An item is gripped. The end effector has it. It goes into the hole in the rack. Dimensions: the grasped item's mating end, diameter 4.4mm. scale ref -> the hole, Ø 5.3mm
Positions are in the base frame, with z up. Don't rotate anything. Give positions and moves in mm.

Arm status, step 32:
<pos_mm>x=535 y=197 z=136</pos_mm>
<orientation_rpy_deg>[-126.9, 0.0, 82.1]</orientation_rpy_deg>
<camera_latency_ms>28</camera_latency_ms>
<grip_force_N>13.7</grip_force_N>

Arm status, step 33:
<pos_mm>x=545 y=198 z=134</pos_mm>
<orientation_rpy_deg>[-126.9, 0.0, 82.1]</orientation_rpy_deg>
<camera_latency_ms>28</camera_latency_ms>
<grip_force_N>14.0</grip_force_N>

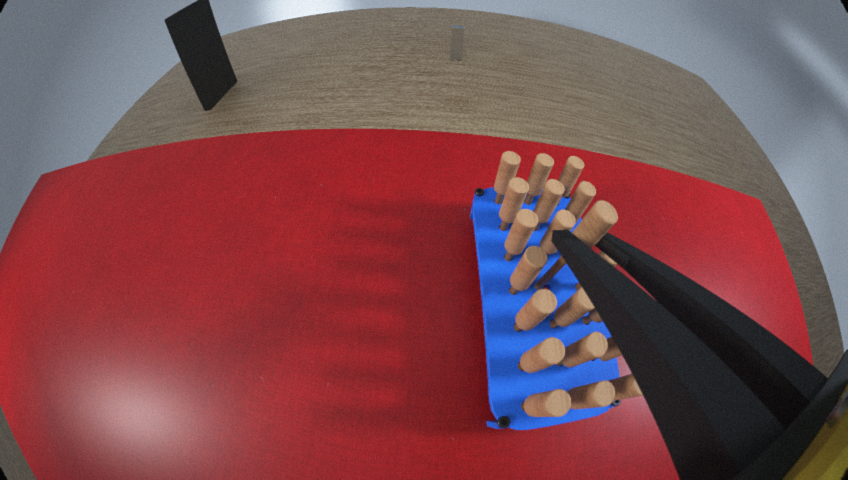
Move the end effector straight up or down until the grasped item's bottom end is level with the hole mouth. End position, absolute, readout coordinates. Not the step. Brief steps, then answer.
Now at x=545 y=198 z=134
Move by x=0 y=0 z=-2
x: 545 + 0 = 545
y: 198 + 0 = 198
z: 134 - 2 = 132
Answer: x=545 y=198 z=132
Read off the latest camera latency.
28 ms
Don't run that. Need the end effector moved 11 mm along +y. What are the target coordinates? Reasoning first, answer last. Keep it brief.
Now at x=545 y=198 z=134
Move by x=0 y=11 z=0
x: 545 + 0 = 545
y: 198 + 11 = 209
z: 134 + 0 = 134
Answer: x=545 y=209 z=134
